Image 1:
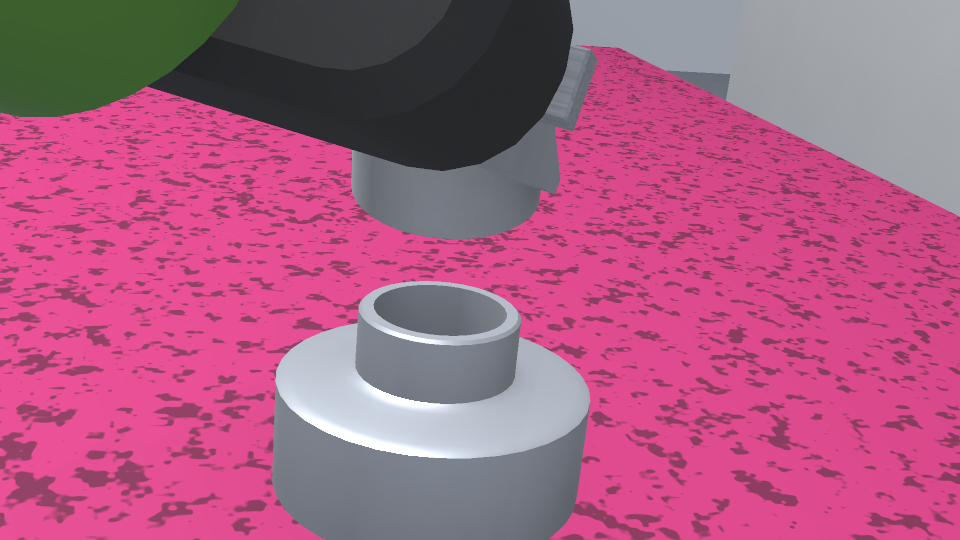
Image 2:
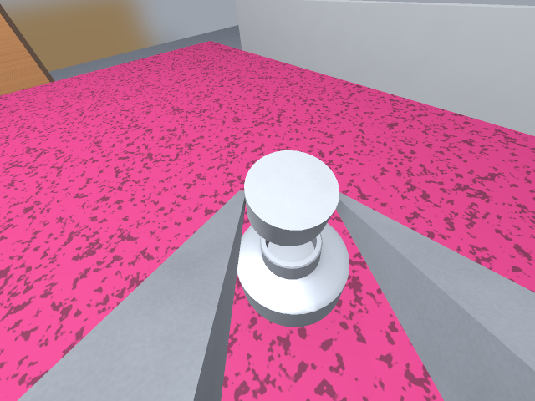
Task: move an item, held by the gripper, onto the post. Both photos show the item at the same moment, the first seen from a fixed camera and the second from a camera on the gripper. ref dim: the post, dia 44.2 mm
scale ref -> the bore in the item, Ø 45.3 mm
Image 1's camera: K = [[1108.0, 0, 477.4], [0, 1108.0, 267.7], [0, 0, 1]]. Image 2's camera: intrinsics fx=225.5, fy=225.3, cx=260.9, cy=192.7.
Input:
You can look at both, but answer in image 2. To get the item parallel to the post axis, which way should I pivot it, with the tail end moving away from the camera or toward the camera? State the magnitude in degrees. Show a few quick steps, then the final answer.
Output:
Bottom at (287, 207)
20 mm back along its center line: (290, 189)
If it were straight, that would be at (286, 183)
The difference has a component of 5.5 px toward the camera
At about 1.29 px/mm, that's 5.5 / 1.29 = 4.3 mm
Its tail end leans asin(4.3 / 20) = 12° that way, so its bottom points away from the camera
Answer: Away, 12 degrees
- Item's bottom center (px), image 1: (445, 189)
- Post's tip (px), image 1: (440, 309)
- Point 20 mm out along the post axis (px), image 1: (446, 239)
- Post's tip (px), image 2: (290, 238)
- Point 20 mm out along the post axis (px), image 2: (290, 221)
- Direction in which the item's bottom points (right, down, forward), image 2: [0.00, 0.52, 0.85]
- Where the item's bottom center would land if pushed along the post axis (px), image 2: (287, 237)
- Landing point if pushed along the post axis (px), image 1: (435, 305)

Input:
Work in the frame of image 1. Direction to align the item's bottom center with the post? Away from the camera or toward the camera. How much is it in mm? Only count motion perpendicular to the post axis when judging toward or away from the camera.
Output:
Toward, 2.3 mm

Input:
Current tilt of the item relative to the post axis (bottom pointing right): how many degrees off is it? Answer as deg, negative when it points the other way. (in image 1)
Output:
0
